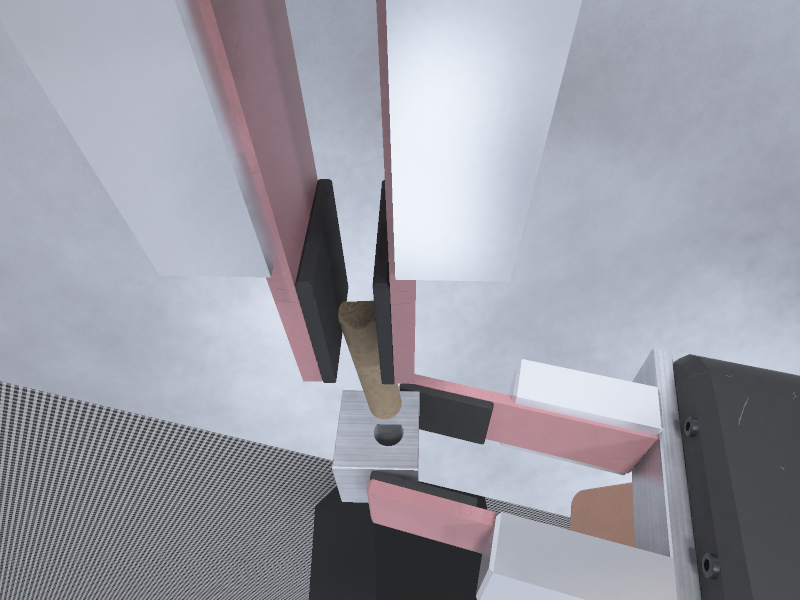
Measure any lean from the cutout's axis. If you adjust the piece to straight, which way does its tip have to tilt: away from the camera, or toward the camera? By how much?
Toward the camera, 4 degrees
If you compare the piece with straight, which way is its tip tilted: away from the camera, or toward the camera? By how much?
Away from the camera, 4 degrees
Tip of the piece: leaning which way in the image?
Right
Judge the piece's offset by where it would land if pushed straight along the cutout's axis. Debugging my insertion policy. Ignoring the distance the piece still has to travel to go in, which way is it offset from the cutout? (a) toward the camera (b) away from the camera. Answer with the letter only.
a
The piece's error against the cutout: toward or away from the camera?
Toward
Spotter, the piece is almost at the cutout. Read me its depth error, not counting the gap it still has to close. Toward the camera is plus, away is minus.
+2 mm
